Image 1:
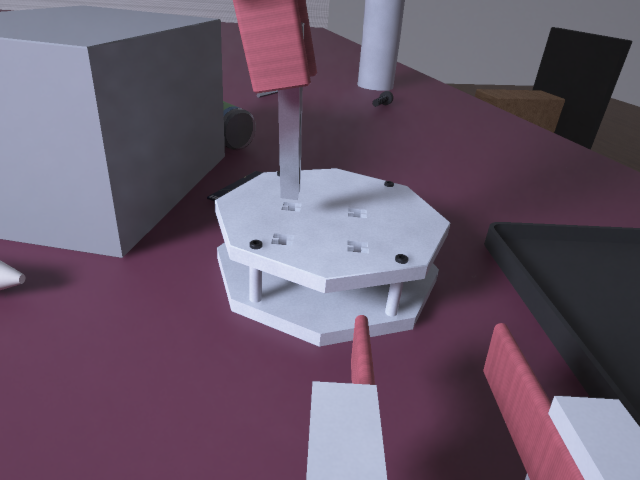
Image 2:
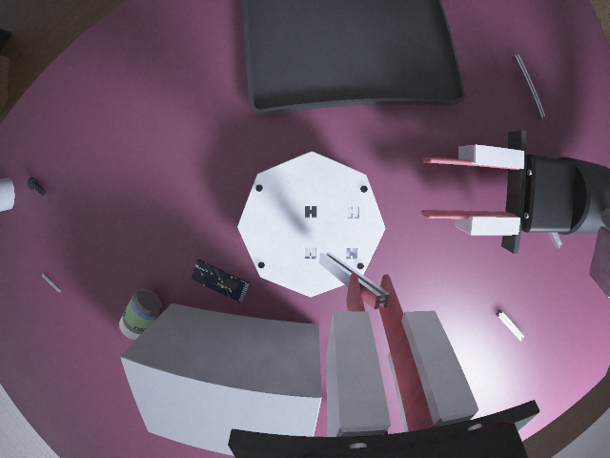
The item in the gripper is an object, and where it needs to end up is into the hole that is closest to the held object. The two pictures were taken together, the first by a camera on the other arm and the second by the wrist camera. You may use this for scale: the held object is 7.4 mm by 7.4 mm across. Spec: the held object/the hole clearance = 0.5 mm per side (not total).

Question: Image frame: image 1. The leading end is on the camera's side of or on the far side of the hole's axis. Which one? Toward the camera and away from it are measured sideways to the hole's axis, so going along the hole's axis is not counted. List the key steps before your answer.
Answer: Image 1: leading end at (290,193), hole at (291,206)
Image 2: leading end at (324,257), hole at (310,253)
Let g be the gap along the axis, d the offset away from image 1's camera, and s the offset to the right in image 1
s ≈ -0.8 mm
In image 1 it looks 5.5 mm out along the axis: 0.9 g + 0.44 d = 5.5
In image 2 it looks 9.6 mm across the axis (right is positive): -0.99 d - 0.1 s = 9.6
Solving: g = 10.8 mm, d = -9.6 mm
Answer: Camera's side
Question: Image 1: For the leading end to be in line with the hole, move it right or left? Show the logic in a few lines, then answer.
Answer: Leading end at (290,193), hole at (291,206)
Gap along the axis ≈ 10.8 mm
Pushed straight in, it lands at (289,216)
Its miss has a component of 1.7 px left
Scale that way ≈ 2.23 px/mm
Offset = 1.7 / 2.23 = 0.8 mm
Answer: Right
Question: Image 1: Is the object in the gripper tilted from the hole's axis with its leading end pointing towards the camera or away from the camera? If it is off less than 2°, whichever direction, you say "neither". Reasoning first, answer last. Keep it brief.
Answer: If it were straight, the object would be seen about 65° from end-on
It's seen about 46° from end-on
Its back end leans 65 - 46 = 19° towards the camera, so its leading end points away from the camera
Answer: Away
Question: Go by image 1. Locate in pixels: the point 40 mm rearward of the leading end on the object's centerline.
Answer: (290,113)
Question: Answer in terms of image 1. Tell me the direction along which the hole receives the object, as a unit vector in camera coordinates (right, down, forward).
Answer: [-0.08, 0.86, 0.50]
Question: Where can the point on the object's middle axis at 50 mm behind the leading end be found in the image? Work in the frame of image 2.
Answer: (359,284)
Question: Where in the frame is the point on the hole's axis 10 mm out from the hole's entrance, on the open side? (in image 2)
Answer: (310,257)
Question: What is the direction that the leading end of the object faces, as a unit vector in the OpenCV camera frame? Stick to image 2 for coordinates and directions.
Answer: [-0.32, -0.19, 0.93]
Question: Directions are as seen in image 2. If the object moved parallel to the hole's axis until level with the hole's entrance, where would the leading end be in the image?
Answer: (323,253)
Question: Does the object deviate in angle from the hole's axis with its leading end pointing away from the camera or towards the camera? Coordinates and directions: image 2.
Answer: Towards
